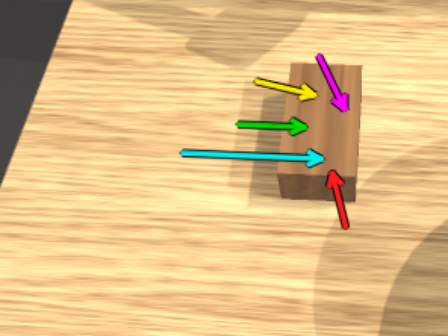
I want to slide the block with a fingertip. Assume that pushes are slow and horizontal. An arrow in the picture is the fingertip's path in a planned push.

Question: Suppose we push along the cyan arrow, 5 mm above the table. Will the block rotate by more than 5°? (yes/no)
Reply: yes
